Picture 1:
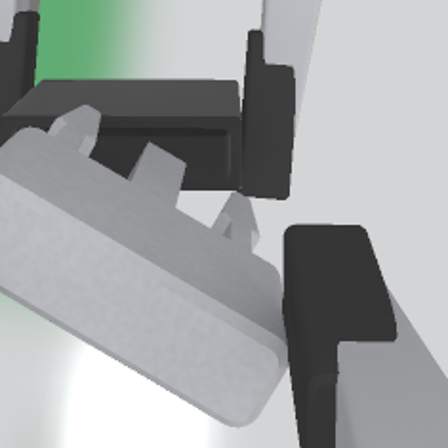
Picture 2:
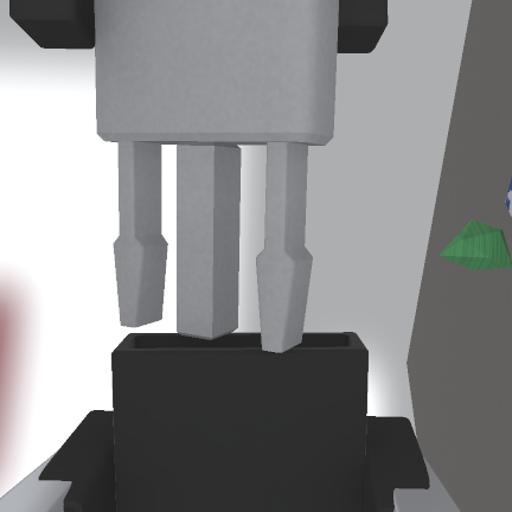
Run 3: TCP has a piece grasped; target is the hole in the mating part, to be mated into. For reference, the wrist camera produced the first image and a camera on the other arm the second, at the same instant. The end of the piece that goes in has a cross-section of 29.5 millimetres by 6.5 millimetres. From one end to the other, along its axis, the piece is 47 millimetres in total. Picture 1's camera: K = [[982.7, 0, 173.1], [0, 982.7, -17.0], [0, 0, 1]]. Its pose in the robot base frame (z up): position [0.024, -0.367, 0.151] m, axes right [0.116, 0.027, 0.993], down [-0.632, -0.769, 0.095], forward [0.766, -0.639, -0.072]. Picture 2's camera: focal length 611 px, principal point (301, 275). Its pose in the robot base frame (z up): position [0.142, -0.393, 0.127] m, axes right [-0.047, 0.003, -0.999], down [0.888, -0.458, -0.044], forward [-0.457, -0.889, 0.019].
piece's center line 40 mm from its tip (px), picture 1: (119, 274)
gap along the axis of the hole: 0.5 mm
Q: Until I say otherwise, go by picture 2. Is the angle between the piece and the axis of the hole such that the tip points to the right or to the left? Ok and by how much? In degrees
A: left, 1°
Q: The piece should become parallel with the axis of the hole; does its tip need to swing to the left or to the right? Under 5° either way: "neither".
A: neither
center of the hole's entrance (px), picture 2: (242, 340)
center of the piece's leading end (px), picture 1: (156, 171)
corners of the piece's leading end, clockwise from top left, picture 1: (83, 102), (252, 200), (228, 241), (60, 143)
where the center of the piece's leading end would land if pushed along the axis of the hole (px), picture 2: (207, 336)
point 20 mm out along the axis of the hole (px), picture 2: (242, 193)
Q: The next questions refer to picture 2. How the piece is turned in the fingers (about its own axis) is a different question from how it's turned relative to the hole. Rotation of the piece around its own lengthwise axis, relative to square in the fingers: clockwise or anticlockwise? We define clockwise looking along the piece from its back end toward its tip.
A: clockwise
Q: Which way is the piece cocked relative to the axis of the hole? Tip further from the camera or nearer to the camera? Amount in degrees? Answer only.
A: further, 1°
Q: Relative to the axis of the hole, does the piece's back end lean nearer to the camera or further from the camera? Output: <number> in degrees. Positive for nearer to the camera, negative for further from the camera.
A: +1
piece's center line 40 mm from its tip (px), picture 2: (210, 34)
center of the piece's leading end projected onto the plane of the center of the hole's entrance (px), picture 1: (156, 170)
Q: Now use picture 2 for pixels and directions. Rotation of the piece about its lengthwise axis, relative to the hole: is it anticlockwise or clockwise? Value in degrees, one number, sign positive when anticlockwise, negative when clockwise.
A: -30
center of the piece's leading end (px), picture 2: (207, 333)
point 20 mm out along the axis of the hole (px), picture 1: (102, 195)
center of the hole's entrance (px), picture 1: (120, 153)
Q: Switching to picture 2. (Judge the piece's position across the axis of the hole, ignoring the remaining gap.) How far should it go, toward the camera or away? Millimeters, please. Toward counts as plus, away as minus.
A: +2.6 mm
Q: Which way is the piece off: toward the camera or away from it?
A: Away from the camera, 2.6 mm.
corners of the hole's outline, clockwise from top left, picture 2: (136, 335), (348, 334), (356, 346), (125, 348)
